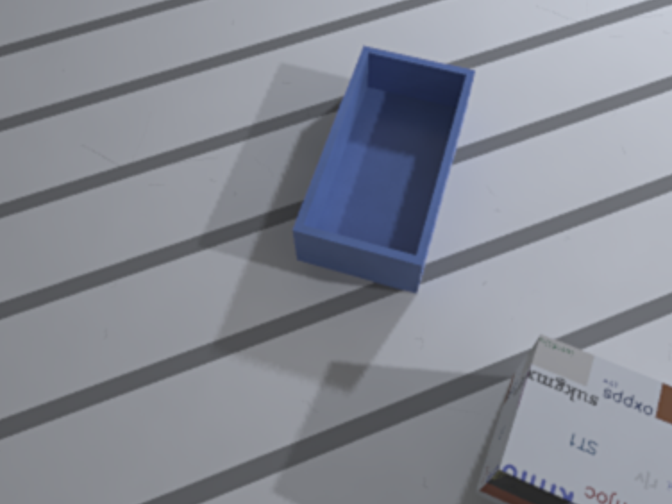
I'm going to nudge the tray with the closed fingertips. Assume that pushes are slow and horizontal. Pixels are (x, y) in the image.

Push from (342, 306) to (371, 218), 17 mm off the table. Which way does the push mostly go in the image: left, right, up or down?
up

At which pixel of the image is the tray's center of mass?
(388, 167)

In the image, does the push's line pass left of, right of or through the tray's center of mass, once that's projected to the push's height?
Through it

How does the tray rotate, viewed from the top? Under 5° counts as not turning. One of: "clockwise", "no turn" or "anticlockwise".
no turn
